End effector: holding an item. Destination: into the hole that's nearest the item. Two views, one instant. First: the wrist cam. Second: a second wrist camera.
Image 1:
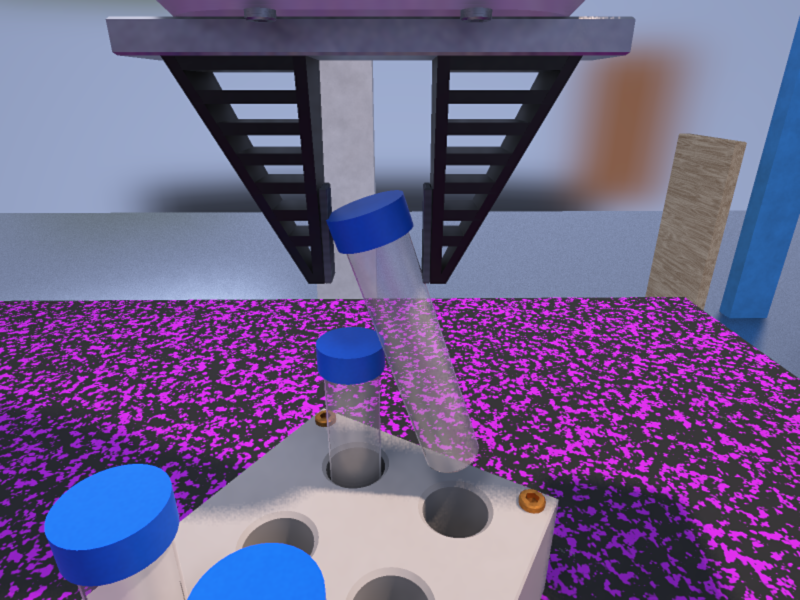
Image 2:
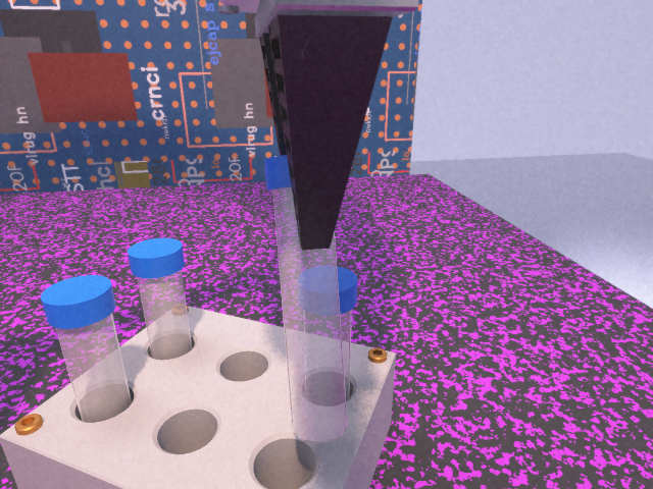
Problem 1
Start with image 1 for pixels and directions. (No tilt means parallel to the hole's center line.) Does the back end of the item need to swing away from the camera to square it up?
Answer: Yes
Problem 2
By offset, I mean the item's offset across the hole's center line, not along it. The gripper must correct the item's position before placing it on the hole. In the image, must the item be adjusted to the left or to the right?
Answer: To the right
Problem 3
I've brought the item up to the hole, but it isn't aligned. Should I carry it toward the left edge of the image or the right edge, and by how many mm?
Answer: The right edge, 1.4 mm
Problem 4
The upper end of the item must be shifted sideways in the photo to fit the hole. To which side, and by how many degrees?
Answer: Right, 18°
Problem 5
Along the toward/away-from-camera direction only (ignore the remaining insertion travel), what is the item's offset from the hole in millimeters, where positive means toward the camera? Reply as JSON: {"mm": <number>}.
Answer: {"mm": -9.3}
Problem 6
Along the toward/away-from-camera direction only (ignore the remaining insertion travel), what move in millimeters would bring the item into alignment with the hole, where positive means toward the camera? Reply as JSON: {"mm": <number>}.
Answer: {"mm": 9.3}
